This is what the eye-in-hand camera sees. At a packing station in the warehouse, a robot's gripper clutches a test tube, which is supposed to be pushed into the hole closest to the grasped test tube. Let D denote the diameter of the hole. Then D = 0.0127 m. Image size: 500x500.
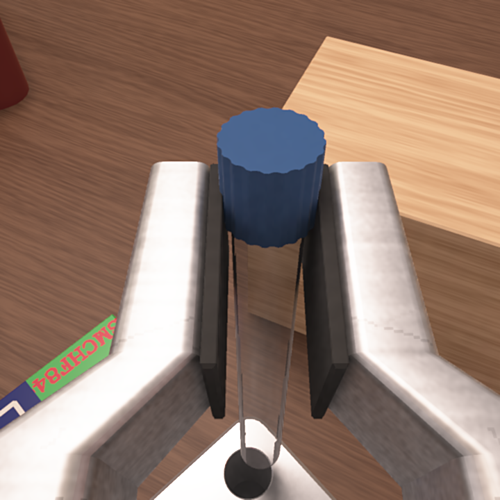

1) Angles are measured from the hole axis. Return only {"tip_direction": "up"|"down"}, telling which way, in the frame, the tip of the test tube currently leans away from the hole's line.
{"tip_direction": "down"}
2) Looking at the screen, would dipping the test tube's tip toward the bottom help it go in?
No
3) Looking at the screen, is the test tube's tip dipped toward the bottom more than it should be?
Yes
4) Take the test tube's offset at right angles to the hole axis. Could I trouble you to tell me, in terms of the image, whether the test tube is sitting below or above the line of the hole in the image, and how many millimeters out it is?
Above, 3 mm
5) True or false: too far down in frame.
False
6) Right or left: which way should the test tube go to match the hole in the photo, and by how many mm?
Left, 3 mm
